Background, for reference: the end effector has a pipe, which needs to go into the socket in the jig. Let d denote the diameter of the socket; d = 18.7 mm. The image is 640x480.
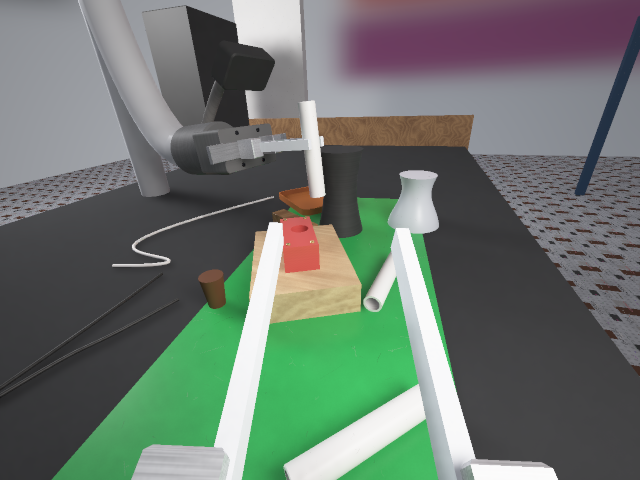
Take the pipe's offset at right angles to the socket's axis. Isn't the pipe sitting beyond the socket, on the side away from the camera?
Yes
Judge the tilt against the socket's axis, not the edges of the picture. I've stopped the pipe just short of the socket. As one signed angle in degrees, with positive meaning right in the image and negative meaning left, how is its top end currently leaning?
-4°
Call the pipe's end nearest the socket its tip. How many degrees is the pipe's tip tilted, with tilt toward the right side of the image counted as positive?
4°
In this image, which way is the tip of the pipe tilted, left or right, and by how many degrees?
Right, 4 degrees
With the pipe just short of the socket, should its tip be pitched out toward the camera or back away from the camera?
Back away from the camera
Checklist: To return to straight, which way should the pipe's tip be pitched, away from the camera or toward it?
The tip should be pitched 4° away from the camera.
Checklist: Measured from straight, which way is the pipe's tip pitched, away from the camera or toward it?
The tip is pitched 4° toward the camera.
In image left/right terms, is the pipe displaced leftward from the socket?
No
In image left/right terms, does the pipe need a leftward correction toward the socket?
Yes
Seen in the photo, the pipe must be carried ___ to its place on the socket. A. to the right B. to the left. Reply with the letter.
B
